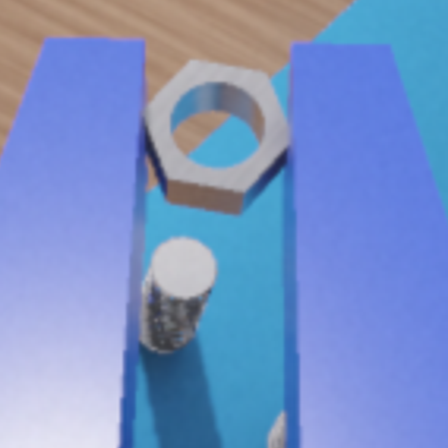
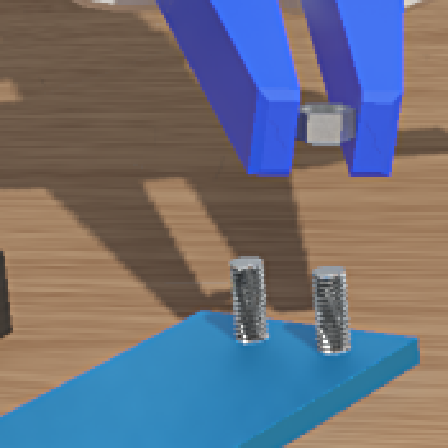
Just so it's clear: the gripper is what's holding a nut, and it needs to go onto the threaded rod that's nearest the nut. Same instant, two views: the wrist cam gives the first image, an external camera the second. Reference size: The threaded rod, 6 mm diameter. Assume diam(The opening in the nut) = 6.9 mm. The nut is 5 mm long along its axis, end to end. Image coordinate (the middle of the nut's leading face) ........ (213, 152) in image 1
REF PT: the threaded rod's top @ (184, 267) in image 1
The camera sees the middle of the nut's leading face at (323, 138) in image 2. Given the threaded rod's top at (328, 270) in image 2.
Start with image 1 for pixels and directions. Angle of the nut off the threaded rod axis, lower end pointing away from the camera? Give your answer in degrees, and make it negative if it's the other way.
3

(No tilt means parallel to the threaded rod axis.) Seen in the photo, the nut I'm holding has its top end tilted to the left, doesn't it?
Yes

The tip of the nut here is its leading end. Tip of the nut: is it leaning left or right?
Right.
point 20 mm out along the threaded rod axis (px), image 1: (217, 172)
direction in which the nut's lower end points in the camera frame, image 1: [-0.05, 0.40, 0.92]
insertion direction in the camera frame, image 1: [-0.13, 0.42, 0.90]
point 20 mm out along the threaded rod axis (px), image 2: (320, 157)
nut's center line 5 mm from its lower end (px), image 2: (324, 109)
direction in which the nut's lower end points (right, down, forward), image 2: [0.01, 0.96, 0.28]
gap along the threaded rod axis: 23.3 mm
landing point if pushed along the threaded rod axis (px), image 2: (332, 270)
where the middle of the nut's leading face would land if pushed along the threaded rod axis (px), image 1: (175, 266)

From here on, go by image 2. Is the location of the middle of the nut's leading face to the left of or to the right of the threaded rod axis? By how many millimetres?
right, 0.8 mm

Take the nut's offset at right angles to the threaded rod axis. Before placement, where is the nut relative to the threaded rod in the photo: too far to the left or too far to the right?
It's too far to the right.

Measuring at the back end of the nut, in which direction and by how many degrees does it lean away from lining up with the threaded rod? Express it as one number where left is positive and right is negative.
-5°

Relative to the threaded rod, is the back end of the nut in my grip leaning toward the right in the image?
Yes
